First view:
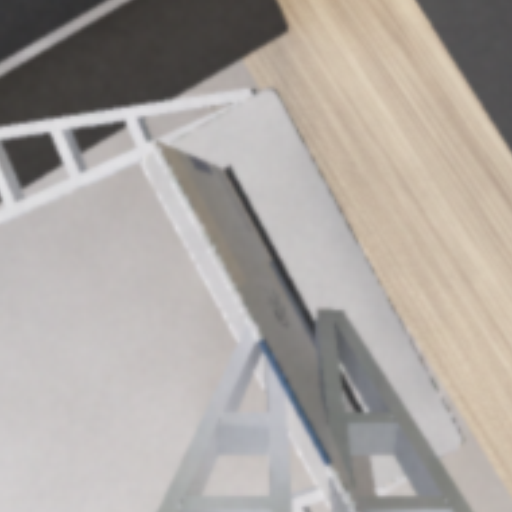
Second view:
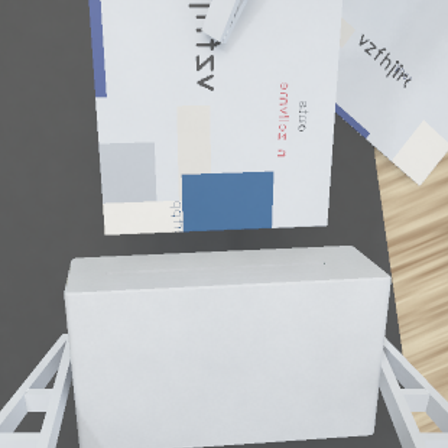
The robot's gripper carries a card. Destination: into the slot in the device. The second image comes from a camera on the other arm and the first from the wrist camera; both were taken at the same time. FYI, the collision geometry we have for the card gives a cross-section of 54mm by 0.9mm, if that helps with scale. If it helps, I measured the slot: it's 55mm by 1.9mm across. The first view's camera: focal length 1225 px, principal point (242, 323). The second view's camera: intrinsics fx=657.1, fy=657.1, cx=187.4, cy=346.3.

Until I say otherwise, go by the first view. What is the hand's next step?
It's lined up and straight, so push it straight in.

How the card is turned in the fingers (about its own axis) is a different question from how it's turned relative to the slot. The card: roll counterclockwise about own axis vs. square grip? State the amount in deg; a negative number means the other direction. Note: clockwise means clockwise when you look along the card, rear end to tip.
29
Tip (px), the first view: (292, 301)
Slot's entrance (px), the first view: (295, 296)
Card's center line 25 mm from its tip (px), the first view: (288, 313)
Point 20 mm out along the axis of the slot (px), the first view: (292, 304)
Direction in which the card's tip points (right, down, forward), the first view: [0.07, -0.09, 0.99]
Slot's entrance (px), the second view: (216, 268)
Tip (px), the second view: (217, 230)
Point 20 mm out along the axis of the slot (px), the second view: (216, 186)
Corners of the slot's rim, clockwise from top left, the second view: (107, 272), (322, 261), (324, 264), (107, 274)
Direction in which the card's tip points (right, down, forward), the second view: [0.02, 0.92, 0.40]
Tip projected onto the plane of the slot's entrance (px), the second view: (217, 268)
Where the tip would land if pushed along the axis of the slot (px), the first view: (294, 298)
